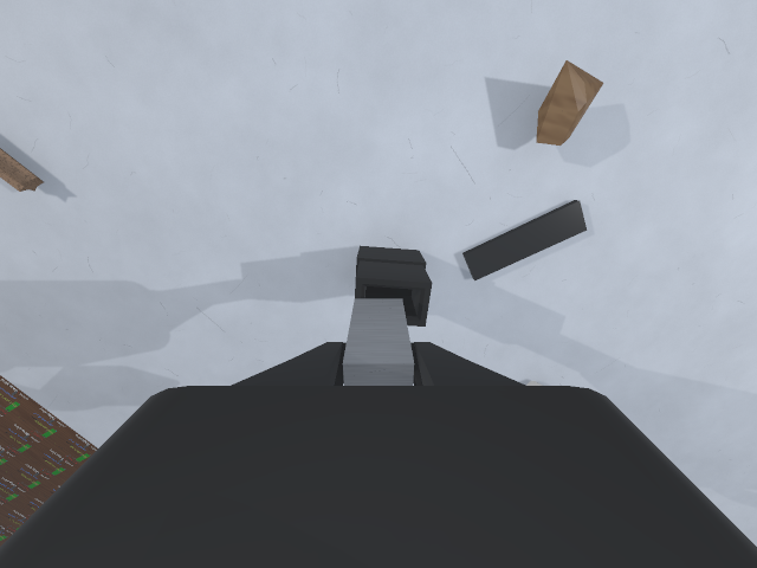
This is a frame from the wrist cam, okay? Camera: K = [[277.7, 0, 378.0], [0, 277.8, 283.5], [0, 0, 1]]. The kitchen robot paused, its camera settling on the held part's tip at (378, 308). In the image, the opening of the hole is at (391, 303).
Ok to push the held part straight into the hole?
No. Roll the held part 4° clockwise, as seen from its back end. Move the held part 8 mm right. Then slide it straight in.
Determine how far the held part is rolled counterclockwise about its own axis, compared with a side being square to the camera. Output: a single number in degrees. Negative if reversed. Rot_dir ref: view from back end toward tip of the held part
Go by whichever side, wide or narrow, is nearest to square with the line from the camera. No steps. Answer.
0
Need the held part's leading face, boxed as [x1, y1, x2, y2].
[354, 298, 402, 317]
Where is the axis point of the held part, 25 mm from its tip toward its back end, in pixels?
(378, 331)
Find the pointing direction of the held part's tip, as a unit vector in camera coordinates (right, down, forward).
[0.00, -0.38, 0.92]
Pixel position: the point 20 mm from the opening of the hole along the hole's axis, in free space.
(393, 319)
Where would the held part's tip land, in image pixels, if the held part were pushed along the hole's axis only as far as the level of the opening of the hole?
(378, 306)
